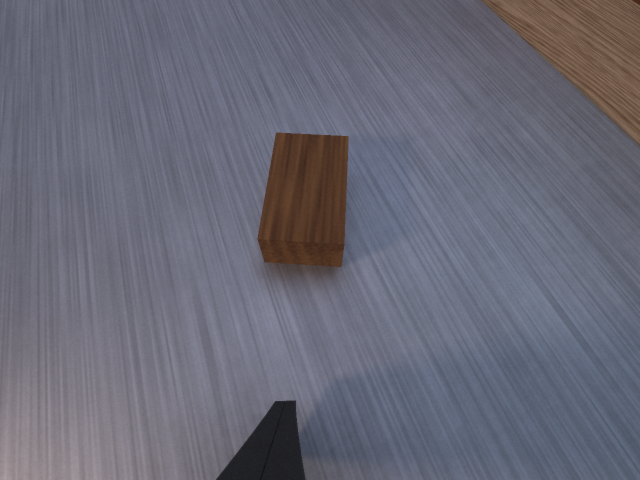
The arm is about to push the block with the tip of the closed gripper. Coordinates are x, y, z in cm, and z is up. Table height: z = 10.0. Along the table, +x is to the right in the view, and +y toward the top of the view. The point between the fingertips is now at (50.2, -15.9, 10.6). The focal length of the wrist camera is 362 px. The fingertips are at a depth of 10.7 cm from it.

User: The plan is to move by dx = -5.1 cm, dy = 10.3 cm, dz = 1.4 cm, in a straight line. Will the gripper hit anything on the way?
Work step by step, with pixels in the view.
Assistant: Path of the gripper's tip: (286, 429) to (168, 140)
Height above the table: 0.6 cm to 1.9 cm
Nothing is in the way.
Answer: No

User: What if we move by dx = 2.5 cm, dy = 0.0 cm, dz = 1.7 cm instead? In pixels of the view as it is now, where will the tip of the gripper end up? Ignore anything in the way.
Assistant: (378, 427)

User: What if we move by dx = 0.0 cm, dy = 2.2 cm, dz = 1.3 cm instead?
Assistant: (286, 343)

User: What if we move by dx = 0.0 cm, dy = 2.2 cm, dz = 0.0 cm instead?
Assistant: (289, 354)
